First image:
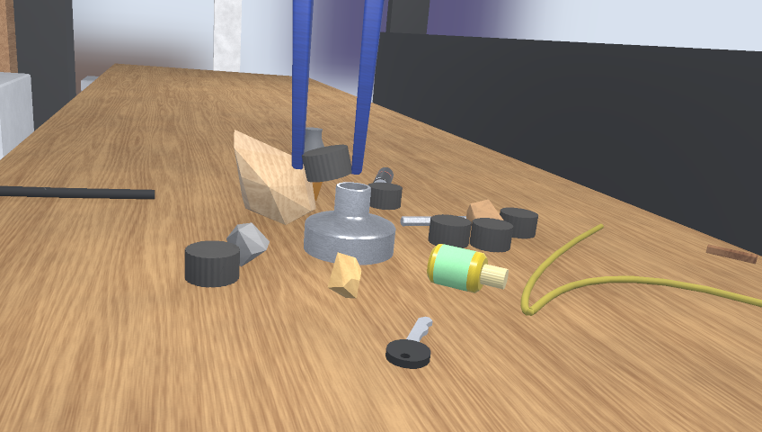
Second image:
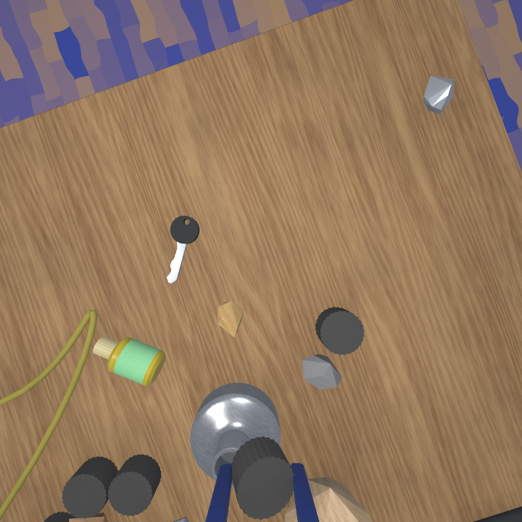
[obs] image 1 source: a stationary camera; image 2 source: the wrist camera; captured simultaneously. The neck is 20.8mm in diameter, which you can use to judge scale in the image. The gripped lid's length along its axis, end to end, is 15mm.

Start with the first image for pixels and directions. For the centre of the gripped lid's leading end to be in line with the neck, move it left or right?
right
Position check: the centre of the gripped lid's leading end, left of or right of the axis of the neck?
left
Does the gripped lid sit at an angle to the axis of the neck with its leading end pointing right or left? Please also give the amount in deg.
right, 16°
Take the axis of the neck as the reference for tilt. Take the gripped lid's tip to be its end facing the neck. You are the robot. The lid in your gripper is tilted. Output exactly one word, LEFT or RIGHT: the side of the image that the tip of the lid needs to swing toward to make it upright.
LEFT
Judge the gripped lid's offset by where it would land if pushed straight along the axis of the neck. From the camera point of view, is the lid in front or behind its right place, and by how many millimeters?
In front, 5.7 mm
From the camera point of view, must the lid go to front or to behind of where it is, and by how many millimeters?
To behind, 5.7 mm
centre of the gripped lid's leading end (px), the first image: [329, 175]
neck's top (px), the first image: [353, 186]
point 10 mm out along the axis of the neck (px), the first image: [355, 169]
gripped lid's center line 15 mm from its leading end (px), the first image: [324, 150]
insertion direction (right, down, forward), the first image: [-0.09, 0.96, 0.27]
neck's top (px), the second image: [231, 468]
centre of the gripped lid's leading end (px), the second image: [257, 464]
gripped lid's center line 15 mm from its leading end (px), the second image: [266, 487]
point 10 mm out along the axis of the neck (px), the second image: [229, 484]
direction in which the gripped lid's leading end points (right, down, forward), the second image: [-0.27, 0.02, 0.96]
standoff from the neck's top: 6.3 mm
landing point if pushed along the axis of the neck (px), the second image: [257, 455]
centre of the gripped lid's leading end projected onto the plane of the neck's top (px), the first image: [329, 186]
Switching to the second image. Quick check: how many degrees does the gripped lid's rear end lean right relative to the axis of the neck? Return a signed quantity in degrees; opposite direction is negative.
15
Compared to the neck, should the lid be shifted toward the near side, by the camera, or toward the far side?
Toward the far side, 7.7 mm.
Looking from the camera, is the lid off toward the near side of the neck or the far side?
Near side
